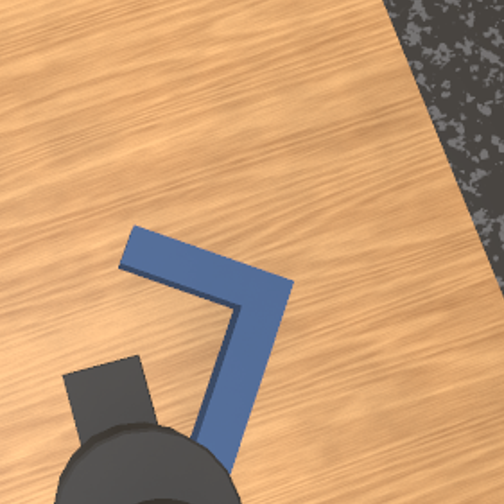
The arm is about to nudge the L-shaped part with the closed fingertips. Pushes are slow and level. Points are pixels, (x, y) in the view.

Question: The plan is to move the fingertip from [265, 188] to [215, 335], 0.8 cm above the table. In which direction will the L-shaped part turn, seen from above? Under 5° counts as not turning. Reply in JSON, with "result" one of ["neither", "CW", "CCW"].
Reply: {"result": "neither"}
